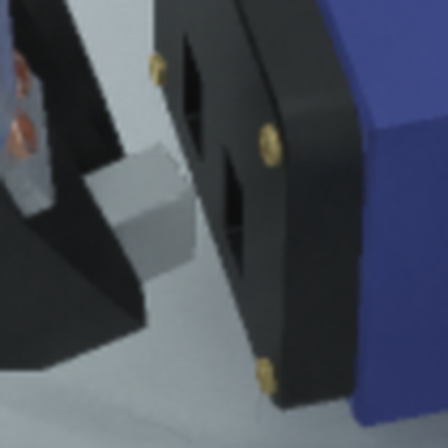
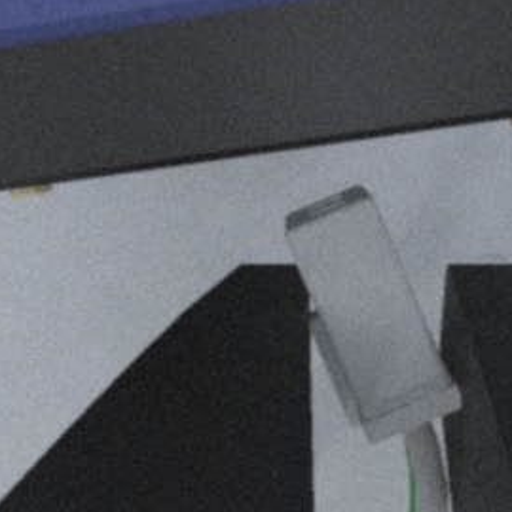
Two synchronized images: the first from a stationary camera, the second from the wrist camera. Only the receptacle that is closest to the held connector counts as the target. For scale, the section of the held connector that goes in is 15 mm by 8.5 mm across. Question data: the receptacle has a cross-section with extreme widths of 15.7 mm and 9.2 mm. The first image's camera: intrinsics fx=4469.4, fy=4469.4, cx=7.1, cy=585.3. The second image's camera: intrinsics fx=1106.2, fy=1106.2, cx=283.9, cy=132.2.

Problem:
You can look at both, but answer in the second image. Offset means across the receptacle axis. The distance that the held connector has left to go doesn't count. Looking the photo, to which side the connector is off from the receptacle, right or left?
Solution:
Left
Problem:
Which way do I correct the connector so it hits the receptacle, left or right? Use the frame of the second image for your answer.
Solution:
right
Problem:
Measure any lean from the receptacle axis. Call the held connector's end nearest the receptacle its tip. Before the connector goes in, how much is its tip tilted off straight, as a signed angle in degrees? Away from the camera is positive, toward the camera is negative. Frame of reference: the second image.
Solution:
-2°
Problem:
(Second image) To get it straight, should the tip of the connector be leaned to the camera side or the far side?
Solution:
Lean it 2° to the far side.
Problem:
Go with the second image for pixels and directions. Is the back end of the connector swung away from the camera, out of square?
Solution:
Yes
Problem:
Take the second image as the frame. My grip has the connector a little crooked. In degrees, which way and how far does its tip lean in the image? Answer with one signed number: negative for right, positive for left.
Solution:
15°
